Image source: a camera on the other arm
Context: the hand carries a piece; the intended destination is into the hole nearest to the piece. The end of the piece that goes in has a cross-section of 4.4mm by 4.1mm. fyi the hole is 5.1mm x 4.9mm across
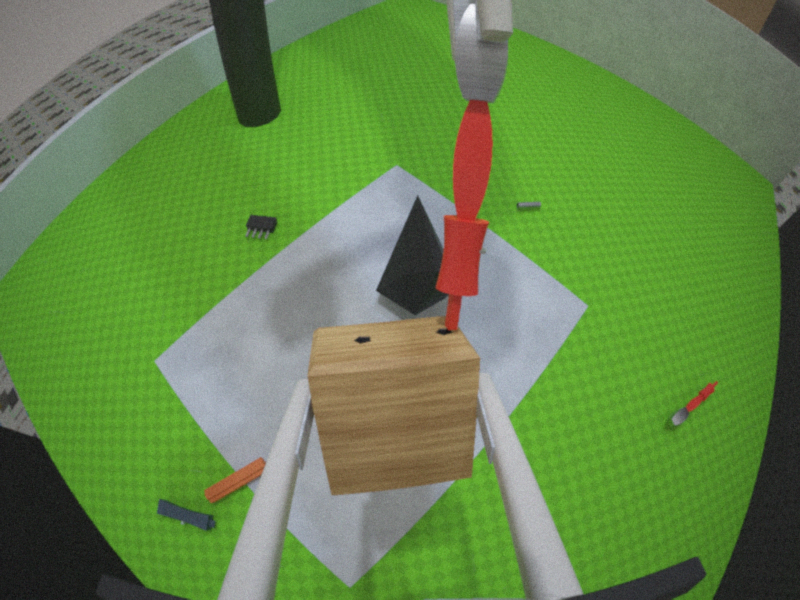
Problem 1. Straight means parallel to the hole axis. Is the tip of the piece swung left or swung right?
It's swung left.

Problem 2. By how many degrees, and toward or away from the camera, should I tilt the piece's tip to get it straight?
4 degrees, toward the camera.

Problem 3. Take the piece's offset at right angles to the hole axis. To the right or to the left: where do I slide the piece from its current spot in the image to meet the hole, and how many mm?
To the left, 2 mm

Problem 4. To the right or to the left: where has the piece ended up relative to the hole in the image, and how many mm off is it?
To the right, 2 mm
